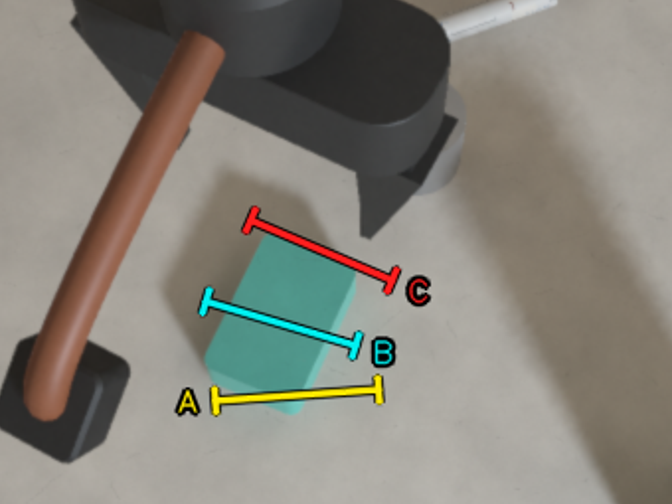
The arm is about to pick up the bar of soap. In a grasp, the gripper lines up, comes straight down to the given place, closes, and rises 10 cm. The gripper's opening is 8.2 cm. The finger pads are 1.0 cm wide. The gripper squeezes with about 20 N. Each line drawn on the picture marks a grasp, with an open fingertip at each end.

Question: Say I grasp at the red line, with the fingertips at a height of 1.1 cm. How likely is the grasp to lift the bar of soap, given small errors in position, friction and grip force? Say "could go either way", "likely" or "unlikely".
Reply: unlikely
